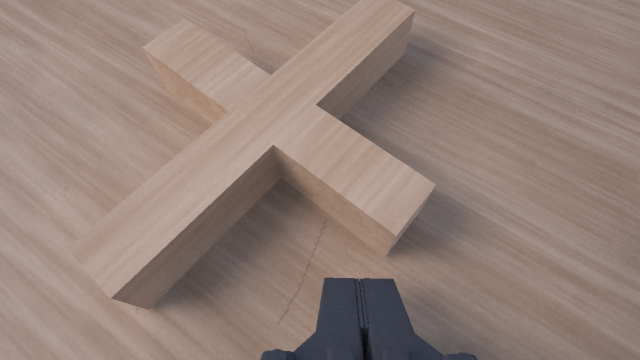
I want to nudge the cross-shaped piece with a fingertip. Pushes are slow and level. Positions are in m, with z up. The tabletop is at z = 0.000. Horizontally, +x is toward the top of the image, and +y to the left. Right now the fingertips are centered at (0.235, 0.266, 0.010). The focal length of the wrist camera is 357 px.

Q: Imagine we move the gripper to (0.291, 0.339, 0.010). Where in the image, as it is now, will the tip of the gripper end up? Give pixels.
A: (164, 157)

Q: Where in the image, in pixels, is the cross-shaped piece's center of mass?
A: (276, 127)

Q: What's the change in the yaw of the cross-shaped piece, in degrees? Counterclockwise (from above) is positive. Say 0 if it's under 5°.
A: -32
